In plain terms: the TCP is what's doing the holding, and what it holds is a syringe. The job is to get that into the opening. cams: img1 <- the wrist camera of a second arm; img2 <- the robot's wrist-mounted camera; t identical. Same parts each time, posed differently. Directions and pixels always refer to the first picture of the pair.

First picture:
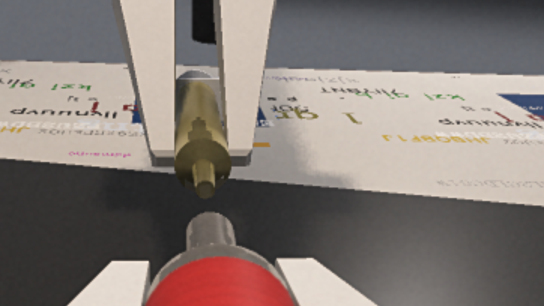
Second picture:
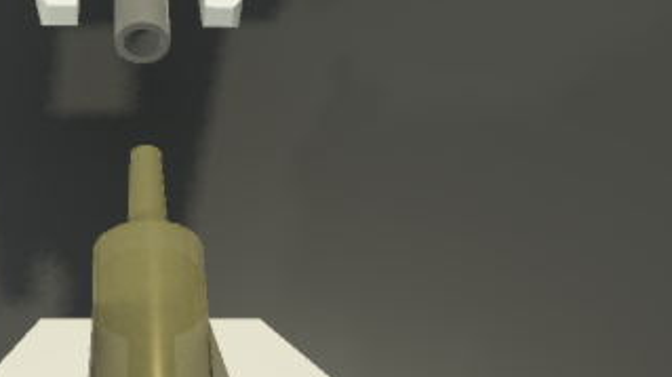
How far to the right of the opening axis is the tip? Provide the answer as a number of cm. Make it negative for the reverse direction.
0.00

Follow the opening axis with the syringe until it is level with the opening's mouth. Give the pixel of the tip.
(209, 234)

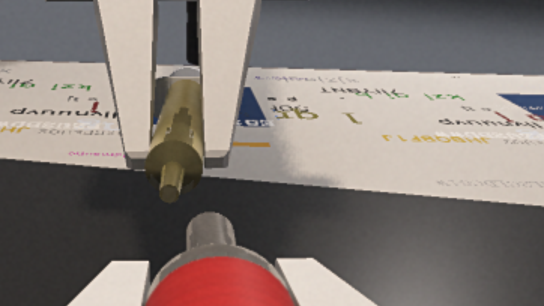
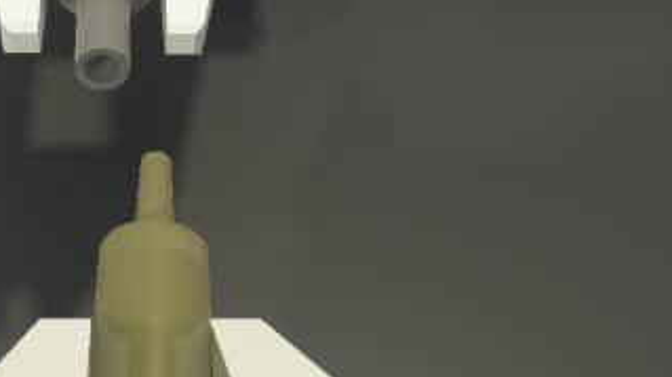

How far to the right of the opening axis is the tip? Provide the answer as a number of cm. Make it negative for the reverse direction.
-0.84

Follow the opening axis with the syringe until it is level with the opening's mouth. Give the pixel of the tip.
(167, 233)
